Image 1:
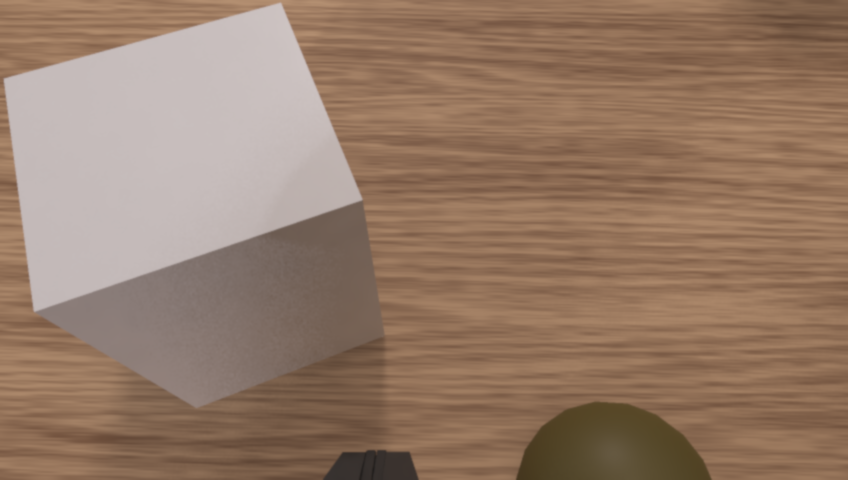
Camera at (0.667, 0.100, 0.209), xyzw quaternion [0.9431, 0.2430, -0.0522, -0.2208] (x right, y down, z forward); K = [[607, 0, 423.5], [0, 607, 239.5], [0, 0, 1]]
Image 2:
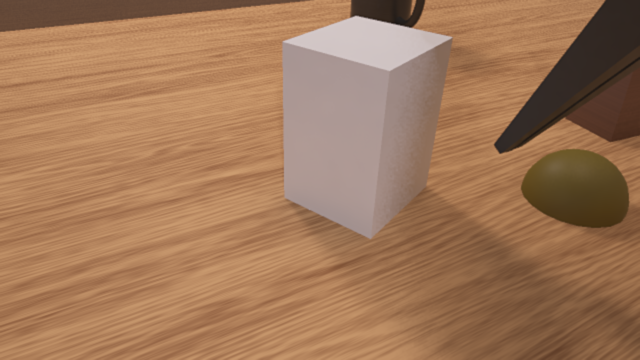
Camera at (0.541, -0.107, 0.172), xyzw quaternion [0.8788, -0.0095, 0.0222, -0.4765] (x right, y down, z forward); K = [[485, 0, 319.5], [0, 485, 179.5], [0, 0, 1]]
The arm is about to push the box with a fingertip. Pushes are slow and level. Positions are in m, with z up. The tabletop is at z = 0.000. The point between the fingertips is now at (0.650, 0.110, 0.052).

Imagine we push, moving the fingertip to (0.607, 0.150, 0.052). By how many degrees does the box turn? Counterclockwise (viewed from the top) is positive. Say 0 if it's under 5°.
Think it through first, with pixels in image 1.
The push goes from (376, 461) to (320, 253).
In image 1, it goes mostly up.
The center of mass is at (232, 233). Projected to the push's height, it's at (229, 227).
The push's line passes right of the center of mass.
Pushing up, right of the center of mass, turns it counterclockwise.
Answer: 13

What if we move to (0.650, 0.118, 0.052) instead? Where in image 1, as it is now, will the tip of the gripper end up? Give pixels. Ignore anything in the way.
(392, 432)

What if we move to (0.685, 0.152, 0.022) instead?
(552, 403)
